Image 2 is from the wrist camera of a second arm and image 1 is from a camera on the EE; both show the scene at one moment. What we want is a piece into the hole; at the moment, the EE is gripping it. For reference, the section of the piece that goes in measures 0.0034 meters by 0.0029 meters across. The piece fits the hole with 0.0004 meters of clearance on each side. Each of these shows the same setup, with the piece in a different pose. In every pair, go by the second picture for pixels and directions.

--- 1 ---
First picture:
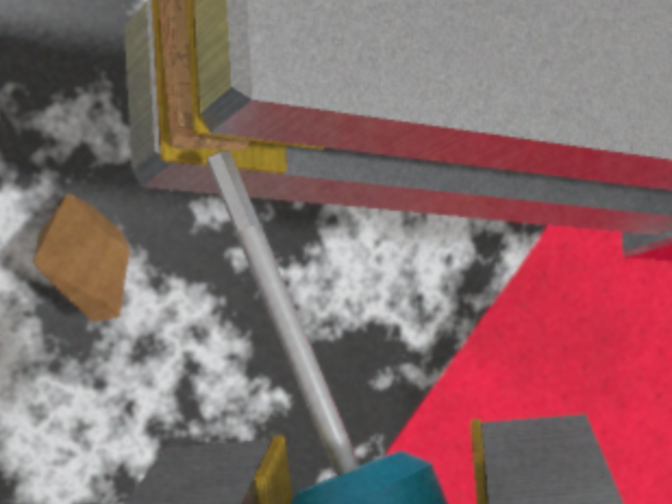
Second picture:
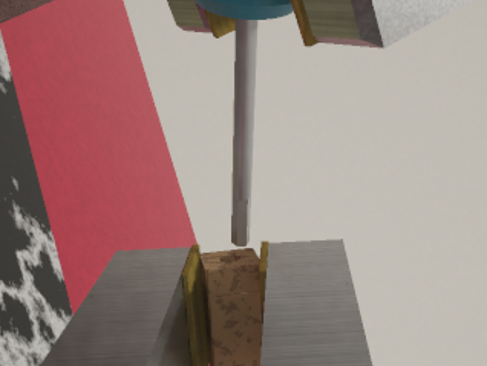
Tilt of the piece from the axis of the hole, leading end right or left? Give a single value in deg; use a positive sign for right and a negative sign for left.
-4.6
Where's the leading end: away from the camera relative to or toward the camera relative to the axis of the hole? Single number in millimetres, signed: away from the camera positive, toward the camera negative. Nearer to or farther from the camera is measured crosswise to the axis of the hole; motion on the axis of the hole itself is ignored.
0.3
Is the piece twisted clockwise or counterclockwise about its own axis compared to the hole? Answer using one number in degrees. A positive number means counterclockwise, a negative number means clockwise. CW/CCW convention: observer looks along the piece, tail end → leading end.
-0.4
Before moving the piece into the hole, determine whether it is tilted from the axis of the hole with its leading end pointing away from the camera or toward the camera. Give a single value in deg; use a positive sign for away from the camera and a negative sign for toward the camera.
17.0
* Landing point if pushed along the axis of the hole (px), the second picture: (241, 257)

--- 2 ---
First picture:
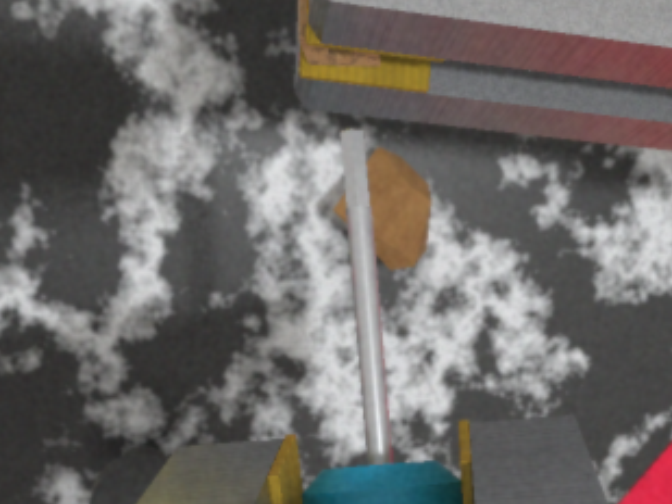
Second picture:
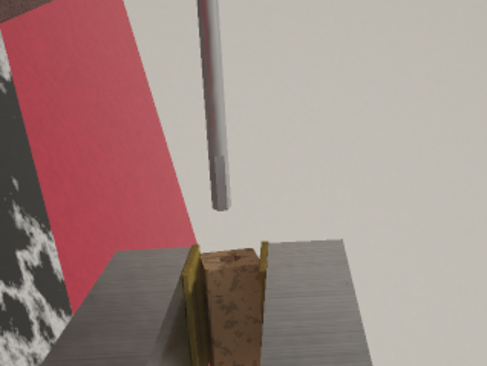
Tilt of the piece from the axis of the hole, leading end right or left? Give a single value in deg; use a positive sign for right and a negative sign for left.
-0.6
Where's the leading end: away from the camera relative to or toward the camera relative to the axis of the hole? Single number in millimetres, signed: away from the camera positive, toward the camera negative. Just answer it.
-1.6
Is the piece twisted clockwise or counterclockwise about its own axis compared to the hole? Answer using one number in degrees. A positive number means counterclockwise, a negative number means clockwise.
0.0
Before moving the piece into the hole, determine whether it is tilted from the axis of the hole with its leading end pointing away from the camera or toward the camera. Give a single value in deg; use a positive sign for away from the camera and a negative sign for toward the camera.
5.4
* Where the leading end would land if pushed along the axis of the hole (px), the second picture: (226, 261)

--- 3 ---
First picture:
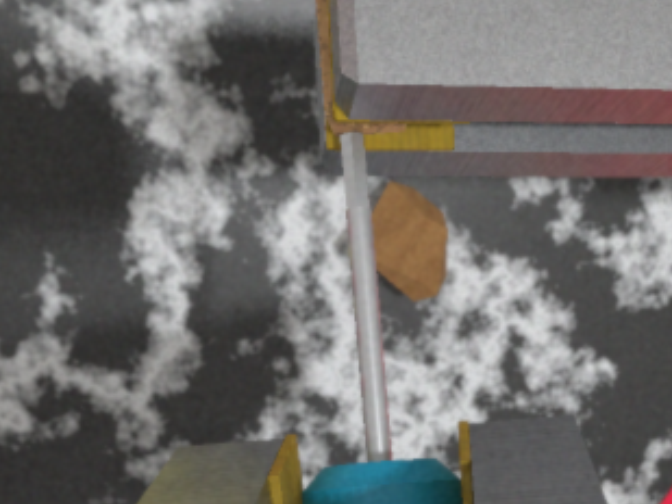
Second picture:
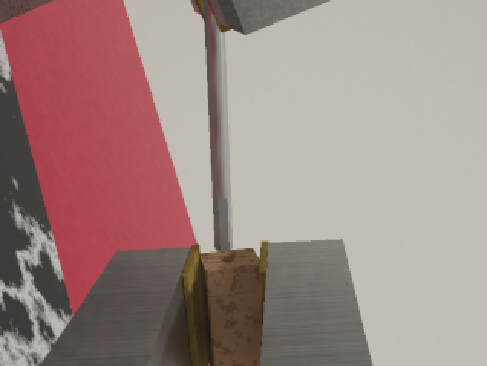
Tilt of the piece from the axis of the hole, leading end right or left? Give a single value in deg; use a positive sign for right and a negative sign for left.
-2.1
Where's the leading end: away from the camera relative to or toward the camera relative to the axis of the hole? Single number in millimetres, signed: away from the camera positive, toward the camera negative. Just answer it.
2.0
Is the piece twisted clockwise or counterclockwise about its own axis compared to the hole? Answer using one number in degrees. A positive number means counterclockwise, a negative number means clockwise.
-1.1
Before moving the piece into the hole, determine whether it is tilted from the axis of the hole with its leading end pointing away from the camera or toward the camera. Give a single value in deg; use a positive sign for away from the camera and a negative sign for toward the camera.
0.0
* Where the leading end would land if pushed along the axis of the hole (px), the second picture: (224, 255)

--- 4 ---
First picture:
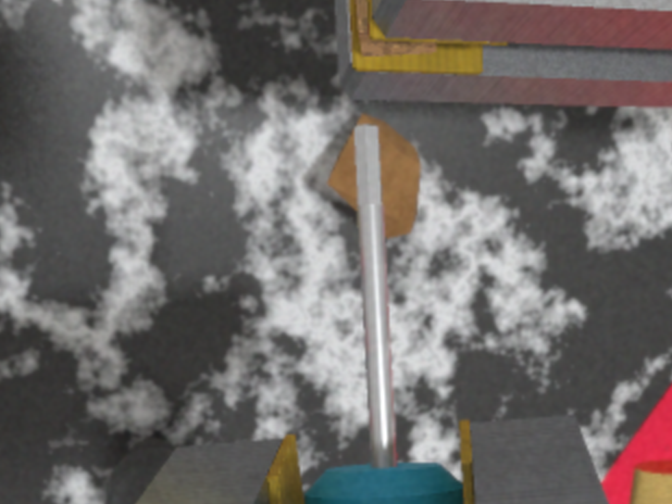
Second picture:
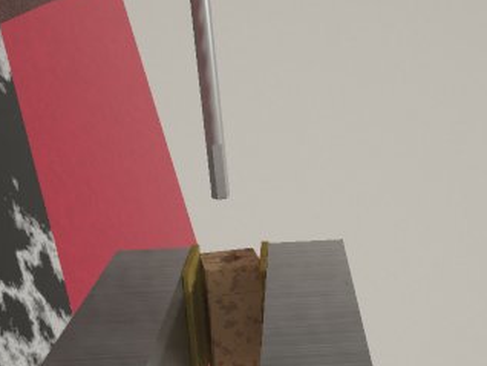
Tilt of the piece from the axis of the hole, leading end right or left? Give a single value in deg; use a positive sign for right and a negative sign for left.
1.5
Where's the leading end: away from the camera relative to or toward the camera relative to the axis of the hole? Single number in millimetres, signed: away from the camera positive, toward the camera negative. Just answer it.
4.9
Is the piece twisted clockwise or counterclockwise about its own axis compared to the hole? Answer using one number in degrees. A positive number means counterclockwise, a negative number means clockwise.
2.3
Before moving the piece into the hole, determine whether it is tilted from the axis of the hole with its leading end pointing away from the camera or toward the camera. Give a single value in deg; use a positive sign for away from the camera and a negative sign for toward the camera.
-1.8
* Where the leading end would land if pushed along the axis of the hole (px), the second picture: (225, 250)
